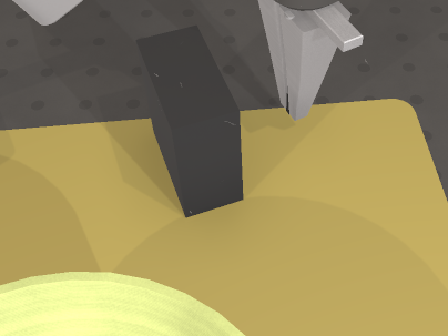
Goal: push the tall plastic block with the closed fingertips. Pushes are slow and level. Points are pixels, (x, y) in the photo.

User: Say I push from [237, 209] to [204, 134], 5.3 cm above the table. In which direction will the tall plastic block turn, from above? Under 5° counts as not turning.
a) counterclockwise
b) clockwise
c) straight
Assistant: c
